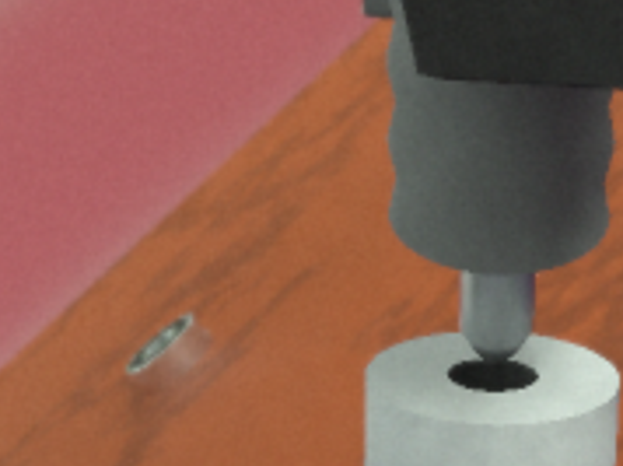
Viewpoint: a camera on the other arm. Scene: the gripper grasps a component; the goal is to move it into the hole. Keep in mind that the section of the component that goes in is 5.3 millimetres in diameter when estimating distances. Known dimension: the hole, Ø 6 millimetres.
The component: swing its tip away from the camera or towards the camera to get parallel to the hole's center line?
towards

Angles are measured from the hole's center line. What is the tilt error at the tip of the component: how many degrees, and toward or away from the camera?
16° away from the camera

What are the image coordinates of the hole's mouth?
[492, 374]

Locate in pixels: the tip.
[495, 346]

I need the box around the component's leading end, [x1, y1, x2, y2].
[472, 332, 519, 360]

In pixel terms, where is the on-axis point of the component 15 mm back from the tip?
[500, 161]

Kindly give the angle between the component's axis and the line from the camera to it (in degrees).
53°

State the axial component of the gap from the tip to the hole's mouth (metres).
0.002 m

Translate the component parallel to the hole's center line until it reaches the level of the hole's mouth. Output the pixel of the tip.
[494, 375]
